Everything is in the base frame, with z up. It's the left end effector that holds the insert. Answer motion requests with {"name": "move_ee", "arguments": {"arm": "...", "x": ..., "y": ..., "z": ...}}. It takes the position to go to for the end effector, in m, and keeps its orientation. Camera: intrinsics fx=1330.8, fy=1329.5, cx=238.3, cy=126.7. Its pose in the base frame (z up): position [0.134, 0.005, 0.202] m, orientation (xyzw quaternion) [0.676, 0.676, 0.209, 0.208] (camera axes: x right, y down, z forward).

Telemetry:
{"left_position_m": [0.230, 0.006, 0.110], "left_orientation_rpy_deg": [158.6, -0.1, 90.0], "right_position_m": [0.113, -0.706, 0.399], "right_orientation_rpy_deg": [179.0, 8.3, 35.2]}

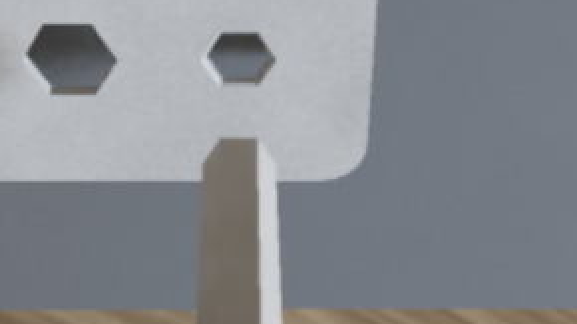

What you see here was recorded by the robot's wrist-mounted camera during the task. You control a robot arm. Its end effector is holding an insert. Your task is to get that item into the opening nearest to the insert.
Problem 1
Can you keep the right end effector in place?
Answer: {"name": "move_ee", "arguments": {"arm": "right", "x": 0.113, "y": -0.706, "z": 0.399}}
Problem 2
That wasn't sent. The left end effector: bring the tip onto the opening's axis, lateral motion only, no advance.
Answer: {"name": "move_ee", "arguments": {"arm": "left", "x": 0.230, "y": 0.006, "z": 0.110}}
